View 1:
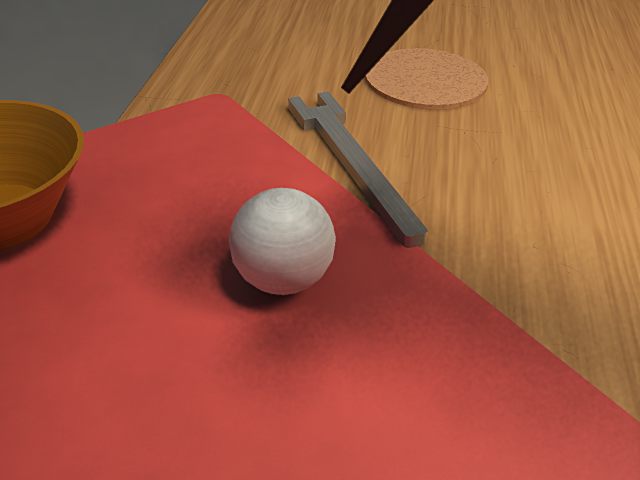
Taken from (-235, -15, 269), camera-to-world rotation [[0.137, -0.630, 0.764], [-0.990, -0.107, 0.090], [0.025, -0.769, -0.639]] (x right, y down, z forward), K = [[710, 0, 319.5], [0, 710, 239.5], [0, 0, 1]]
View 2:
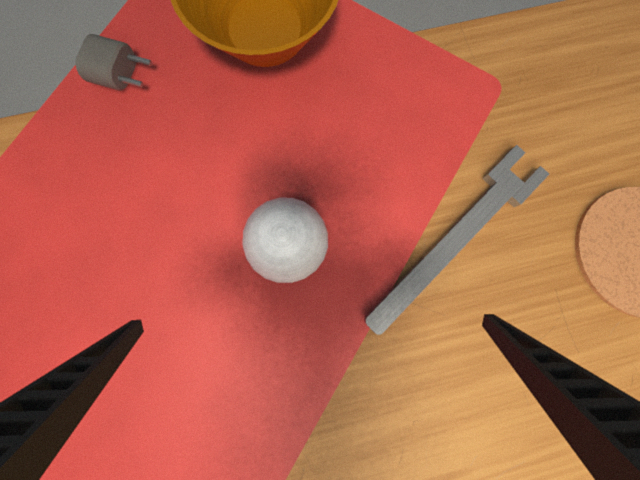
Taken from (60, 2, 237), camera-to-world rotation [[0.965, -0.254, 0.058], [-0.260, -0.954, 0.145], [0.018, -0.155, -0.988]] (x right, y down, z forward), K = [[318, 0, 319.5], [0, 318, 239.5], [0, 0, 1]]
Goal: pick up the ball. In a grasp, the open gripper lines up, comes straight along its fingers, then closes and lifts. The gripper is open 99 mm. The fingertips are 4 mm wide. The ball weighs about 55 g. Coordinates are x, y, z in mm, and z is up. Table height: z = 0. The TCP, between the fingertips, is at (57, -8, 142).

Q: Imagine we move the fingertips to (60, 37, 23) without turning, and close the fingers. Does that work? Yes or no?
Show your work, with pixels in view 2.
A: Open fingertips: (228, 239) and (373, 237)
Their height above the table: 23 mm
Way in: clear.
The fingers overlap it by 33 mm from their tips.
Width at the pads: 55 mm
Once gripped, the pads press on it head-on.
Weight: about 55 g
Center of mass: (285, 240)
The pads can hold that.
Answer: Yes
